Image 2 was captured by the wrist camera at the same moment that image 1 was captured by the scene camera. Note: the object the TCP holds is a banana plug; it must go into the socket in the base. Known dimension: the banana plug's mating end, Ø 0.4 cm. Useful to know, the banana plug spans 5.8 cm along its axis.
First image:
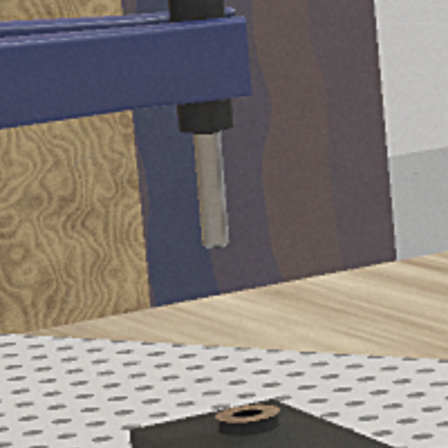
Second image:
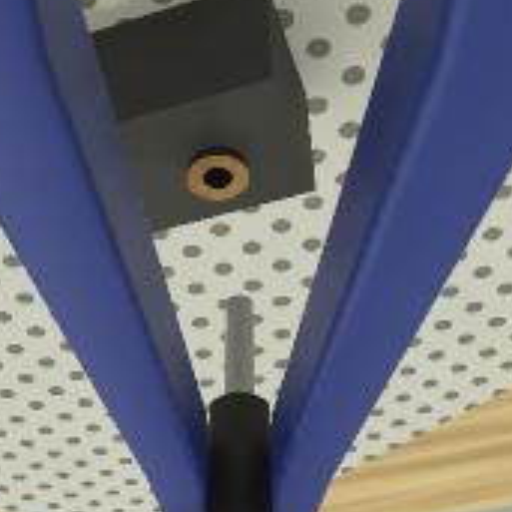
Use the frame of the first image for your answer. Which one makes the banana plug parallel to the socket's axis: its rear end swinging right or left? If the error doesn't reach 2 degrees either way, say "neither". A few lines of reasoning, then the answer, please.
Tip at [216, 246]
30 mm back along its center line: [200, 48]
If it were straight, that would be at [197, 47]
The difference has a component of 2.5 px right
At about 6.77 px/mm, that's 2.5 / 6.77 = 0.4 mm
Its rear end leans asin(0.4 / 30) = 1° that way, so its tip points left
Final answer: neither
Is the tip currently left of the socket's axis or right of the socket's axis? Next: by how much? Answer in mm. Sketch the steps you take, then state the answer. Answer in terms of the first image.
Tip at [216, 246], socket at [247, 413]
Gap along the axis ≈ 25.3 mm
Pushed straight in, it lands at [231, 411]
Its miss has a component of 15.7 px left
Scale that way ≈ 6.68 px/mm
Offset = 15.7 / 6.68 = 2.4 mm
Final answer: left, 2.4 mm
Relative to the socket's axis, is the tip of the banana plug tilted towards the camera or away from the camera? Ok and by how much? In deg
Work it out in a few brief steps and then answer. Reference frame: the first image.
If it were straight, the banana plug would be seen about 80° from end-on
It's seen about 78° from end-on
Its rear end leans 80 - 78 = 2° towards the camera, so its tip points away from the camera
Final answer: away, 2 degrees
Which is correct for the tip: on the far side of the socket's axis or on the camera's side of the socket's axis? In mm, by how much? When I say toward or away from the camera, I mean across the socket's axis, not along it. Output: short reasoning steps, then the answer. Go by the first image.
The first image: tip at [216, 246], socket at [247, 413]
The second image: tip at [239, 300], socket at [217, 178]
Let g be the gap along the axis, d the offset away from the first image's camera, and s the offset to the right in the first image
s ≈ -2.3 mm
In the first image it looks 25.0 mm out along the axis: 0.97 g + 0.24 d = 25.0
In the second image it looks 2.3 mm across the axis (right is positive): 0.99 d - 0.11 s = 2.3
Solving: g = 25.3 mm, d = 2.1 mm
Final answer: far side, 2.1 mm
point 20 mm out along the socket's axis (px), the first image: [235, 282]
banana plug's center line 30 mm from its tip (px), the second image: [239, 487]
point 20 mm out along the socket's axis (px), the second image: [222, 280]
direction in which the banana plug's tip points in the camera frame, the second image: [0.00, -0.89, 0.46]
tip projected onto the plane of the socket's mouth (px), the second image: [232, 167]
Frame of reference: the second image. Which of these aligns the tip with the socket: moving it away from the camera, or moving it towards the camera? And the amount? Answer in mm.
away, 2.1 mm
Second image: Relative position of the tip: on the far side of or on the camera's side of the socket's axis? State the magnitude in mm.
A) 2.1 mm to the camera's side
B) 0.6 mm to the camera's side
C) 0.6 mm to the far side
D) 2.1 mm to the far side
A
